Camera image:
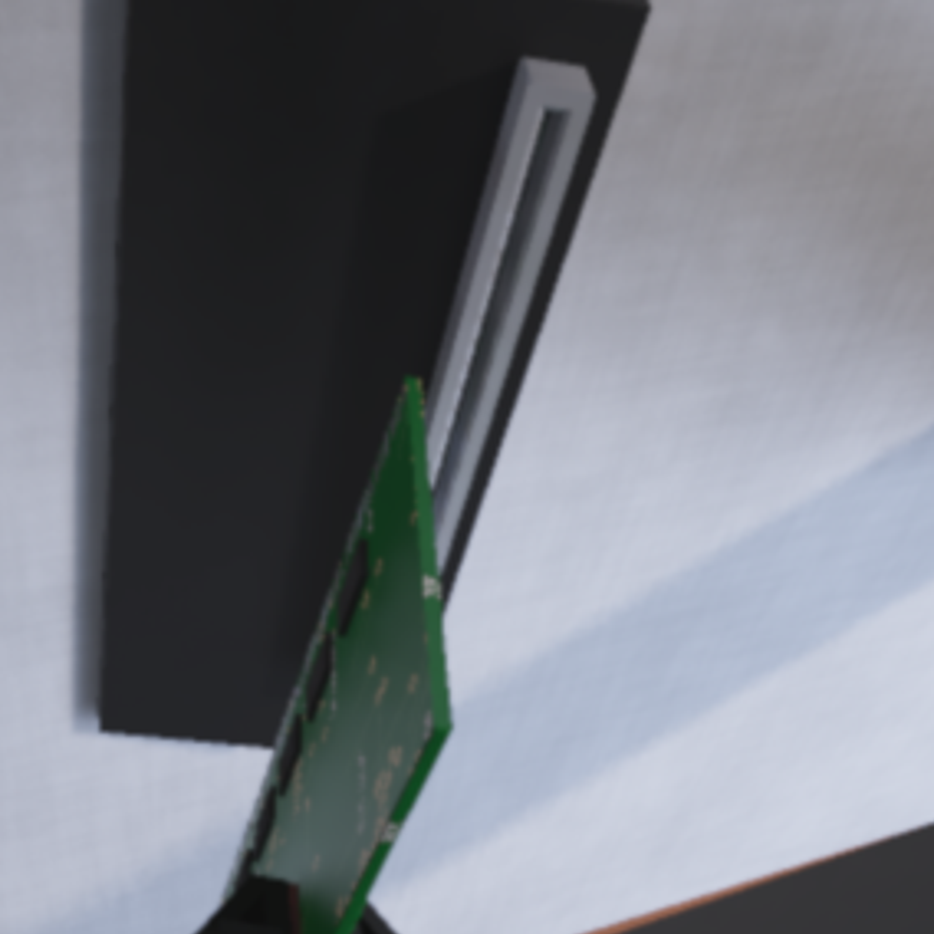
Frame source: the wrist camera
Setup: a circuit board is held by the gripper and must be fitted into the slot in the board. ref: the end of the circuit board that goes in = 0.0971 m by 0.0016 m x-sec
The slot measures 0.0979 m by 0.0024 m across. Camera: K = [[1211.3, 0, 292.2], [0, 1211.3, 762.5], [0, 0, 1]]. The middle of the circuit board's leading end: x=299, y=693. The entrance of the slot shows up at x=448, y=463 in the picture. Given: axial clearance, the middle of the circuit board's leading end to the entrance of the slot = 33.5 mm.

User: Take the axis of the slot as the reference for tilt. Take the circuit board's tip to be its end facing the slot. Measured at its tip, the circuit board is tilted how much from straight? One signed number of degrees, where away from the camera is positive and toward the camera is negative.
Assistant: +4°

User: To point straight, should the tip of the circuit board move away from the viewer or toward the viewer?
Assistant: toward

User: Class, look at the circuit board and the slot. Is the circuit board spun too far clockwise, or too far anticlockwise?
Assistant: clockwise

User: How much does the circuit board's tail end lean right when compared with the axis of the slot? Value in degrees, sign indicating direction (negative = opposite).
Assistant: -1

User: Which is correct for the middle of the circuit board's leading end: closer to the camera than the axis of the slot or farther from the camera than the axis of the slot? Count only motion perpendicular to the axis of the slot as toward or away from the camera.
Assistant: farther

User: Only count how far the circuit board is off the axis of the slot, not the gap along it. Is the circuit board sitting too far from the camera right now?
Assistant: Yes
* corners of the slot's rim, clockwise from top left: x=539, y=127, x=560, y=131, x=388, y=684, x=375, y=683
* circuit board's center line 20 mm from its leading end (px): x=296, y=804
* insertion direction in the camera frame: [0.00, -0.77, 0.64]
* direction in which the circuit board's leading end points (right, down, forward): [0.02, -0.73, 0.68]
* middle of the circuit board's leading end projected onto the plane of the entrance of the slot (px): x=298, y=533
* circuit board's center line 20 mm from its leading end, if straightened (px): x=299, y=811
